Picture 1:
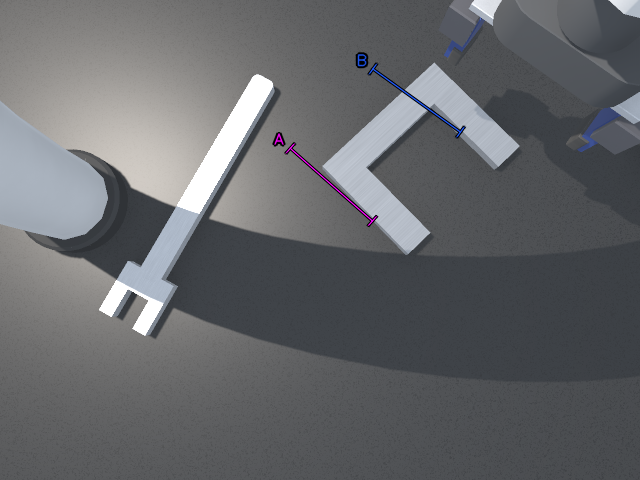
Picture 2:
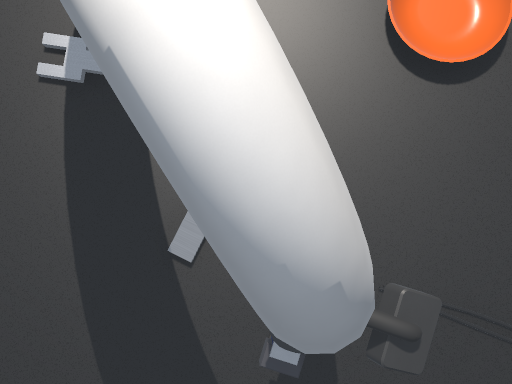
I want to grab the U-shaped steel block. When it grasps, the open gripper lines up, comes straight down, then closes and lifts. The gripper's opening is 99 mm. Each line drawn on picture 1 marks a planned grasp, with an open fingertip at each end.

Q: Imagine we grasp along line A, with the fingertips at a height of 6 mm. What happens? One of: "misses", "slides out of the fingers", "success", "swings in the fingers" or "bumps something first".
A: bumps something first
